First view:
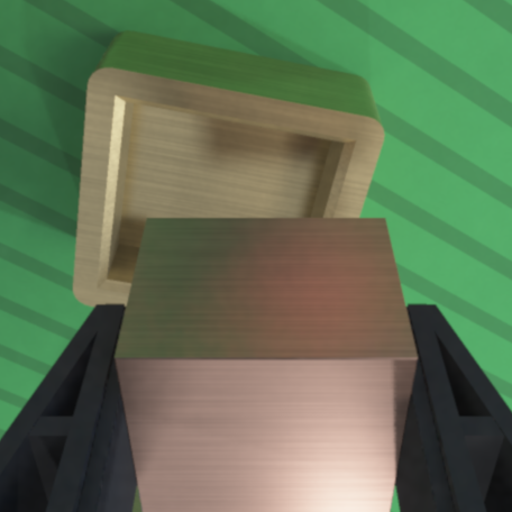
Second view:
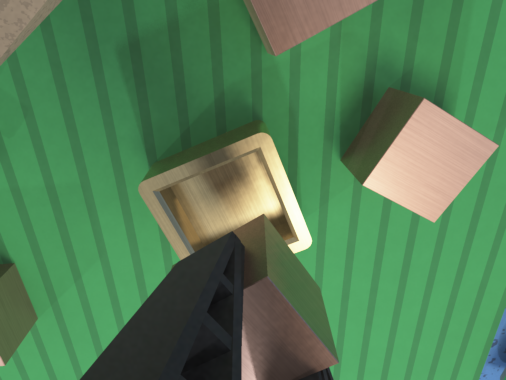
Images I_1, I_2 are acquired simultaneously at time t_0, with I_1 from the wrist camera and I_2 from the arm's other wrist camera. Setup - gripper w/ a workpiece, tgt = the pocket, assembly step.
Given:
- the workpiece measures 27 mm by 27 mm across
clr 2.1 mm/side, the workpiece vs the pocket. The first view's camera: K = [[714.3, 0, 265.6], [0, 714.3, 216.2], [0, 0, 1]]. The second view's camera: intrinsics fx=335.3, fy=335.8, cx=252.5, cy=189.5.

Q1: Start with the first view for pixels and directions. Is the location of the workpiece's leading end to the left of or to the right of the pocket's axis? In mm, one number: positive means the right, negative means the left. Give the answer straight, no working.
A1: 7.3

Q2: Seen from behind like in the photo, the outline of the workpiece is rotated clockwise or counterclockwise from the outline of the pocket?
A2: counterclockwise

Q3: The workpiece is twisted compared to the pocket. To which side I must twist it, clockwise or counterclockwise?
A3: Clockwise

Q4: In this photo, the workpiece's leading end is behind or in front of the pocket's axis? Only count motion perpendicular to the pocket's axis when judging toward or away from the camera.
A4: In front

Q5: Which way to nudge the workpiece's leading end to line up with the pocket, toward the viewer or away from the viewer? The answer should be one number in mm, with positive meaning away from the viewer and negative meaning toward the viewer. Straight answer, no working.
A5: 1.3

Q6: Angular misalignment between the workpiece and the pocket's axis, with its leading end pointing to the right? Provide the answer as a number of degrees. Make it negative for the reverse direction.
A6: -1

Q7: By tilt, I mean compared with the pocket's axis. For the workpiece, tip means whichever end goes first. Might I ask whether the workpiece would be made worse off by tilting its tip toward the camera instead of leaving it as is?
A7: Yes
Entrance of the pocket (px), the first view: (217, 219)
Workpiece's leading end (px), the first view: (266, 305)
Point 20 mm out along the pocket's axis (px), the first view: (207, 303)
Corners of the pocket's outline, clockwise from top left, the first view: (123, 105), (345, 146), (296, 315), (105, 284)
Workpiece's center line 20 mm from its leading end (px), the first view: (266, 440)
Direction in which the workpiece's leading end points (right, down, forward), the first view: [0.00, -0.58, 0.81]
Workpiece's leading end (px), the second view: (247, 276)
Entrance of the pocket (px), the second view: (229, 217)
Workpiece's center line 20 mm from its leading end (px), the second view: (246, 344)
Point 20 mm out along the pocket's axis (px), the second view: (228, 255)
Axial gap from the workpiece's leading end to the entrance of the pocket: 21.2 mm
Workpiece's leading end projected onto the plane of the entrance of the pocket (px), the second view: (245, 232)
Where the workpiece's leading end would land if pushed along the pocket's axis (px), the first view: (267, 215)
